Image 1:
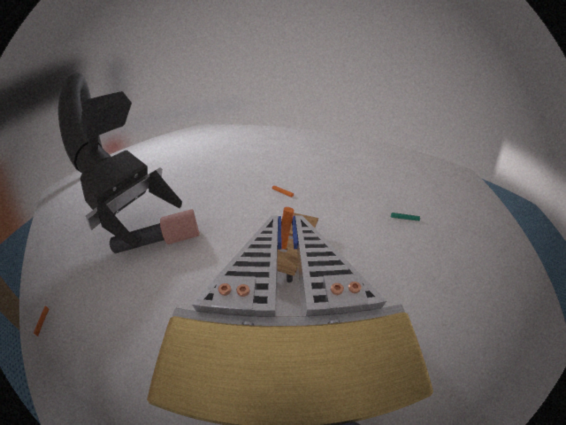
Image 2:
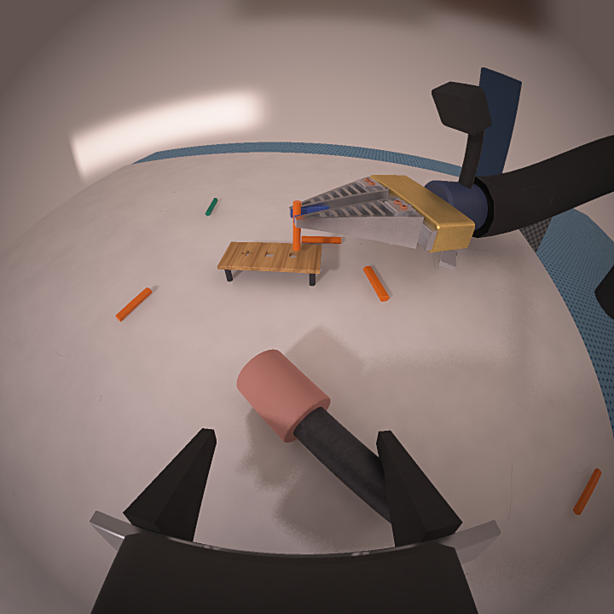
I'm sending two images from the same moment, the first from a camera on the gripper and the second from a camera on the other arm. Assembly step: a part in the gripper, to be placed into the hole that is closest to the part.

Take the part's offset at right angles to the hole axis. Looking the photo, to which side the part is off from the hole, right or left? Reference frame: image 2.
Right
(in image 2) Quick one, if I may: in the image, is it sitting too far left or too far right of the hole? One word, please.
right
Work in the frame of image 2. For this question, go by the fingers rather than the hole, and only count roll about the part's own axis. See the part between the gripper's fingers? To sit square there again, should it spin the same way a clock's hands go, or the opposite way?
It should spin the opposite way to a clock's hands, by 23°.
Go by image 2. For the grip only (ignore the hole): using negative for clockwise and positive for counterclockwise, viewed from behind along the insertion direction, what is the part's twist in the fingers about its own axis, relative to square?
-23°
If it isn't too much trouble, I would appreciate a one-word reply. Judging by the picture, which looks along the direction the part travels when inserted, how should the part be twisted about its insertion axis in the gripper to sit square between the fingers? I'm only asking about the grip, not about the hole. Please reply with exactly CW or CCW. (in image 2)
CCW
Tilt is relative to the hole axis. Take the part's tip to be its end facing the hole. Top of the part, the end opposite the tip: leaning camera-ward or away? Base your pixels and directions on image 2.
Away
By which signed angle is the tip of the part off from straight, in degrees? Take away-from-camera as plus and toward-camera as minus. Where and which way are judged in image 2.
-8°
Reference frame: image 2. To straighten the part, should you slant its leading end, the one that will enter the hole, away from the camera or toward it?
away
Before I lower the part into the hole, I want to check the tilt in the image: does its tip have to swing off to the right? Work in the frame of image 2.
Yes
